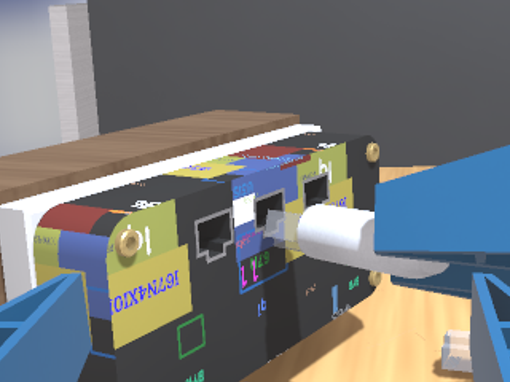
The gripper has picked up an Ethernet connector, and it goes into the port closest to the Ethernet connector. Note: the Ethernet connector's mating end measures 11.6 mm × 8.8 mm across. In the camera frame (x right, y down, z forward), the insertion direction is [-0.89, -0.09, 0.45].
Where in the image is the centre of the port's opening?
(269, 210)
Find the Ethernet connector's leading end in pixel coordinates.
(284, 225)
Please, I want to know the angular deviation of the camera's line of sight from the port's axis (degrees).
56°
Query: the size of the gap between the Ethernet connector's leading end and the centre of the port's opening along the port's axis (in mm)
4 mm
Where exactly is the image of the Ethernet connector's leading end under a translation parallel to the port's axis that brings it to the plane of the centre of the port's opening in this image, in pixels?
(270, 223)
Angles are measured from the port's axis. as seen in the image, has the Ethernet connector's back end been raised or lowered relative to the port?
it's been lowered.
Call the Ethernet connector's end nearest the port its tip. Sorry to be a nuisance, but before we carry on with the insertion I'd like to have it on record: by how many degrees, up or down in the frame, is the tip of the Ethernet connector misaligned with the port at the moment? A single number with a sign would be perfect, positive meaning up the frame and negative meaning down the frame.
+2°
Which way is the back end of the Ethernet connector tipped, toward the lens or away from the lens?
Toward the lens
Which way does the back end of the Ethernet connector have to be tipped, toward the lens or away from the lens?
Away from the lens
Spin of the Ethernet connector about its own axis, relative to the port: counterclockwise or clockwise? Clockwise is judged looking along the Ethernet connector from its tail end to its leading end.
Clockwise
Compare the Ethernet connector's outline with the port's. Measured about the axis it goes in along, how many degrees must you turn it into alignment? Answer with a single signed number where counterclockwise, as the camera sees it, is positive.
+18 degrees
